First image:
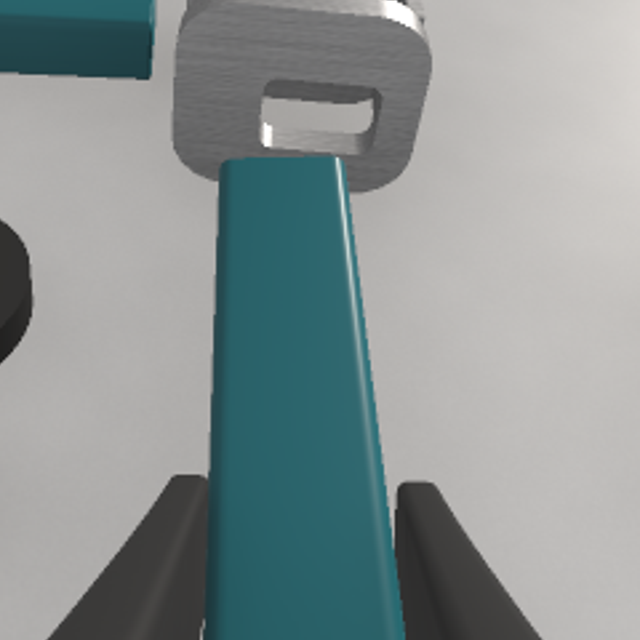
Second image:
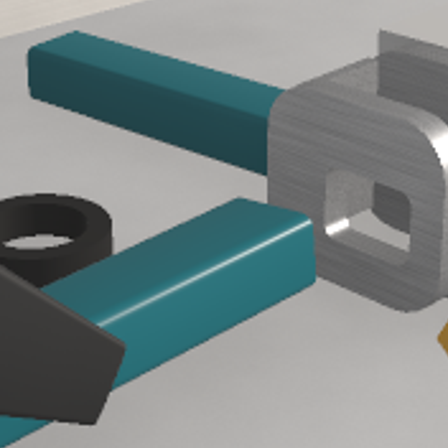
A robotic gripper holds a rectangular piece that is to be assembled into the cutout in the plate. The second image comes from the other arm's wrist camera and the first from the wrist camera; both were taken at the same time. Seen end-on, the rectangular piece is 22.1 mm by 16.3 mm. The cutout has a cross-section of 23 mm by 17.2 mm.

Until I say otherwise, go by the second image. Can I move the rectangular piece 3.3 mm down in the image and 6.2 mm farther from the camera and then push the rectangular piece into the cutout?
No. That move goes the wrong way. Tilt the rectangular piece's rear end 2° farther from the camera, pivoting on its tip. Turn it 6° clockwise, as seen from its rear end. Shift the rectangular piece 3.3 mm down in the image and 6.2 mm closer to the camera. Then push it straight in.
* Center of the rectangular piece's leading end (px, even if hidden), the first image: [282, 189]
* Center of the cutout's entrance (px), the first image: [319, 117]
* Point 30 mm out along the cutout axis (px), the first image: [322, 228]
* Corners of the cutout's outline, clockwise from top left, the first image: [264, 77], [384, 87], [370, 156], [257, 146]
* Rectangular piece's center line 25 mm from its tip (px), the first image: [287, 299]
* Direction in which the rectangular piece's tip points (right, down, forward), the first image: [-0.04, -0.60, 0.80]
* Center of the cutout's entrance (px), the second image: [366, 216]
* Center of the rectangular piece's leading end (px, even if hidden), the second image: [275, 240]
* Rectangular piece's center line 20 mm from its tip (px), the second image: [209, 272]
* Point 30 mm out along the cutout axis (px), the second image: [266, 262]
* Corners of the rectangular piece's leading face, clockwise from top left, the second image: [235, 197], [312, 216], [316, 284], [241, 262]
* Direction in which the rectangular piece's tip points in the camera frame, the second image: [0.77, -0.33, 0.54]
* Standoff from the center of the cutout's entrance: 20.1 mm
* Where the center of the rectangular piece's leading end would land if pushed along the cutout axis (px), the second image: [341, 210]
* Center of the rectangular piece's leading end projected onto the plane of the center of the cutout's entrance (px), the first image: [283, 118]
